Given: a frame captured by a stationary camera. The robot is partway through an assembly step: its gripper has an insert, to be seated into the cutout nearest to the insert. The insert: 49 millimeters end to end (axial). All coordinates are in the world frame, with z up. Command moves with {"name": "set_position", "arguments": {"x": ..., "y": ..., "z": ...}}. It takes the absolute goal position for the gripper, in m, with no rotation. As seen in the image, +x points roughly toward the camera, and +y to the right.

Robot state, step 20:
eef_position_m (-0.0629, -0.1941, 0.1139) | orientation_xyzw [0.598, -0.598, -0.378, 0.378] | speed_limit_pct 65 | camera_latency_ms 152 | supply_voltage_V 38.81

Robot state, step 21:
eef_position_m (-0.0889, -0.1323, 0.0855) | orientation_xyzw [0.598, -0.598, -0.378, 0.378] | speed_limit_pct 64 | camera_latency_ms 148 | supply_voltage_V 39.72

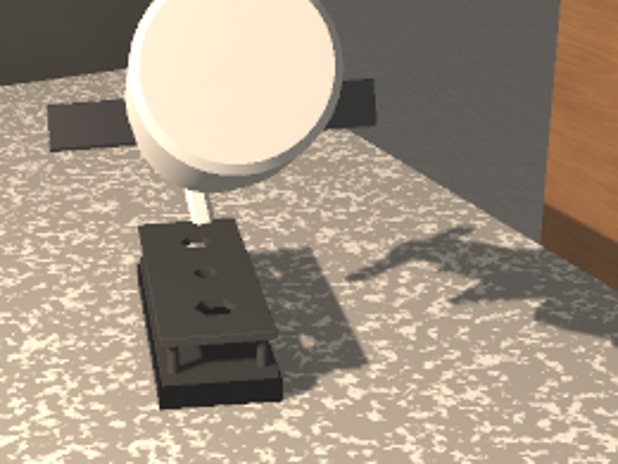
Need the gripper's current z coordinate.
0.0855 m
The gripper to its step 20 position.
{"name": "set_position", "arguments": {"x": -0.0629, "y": -0.1941, "z": 0.1139}}
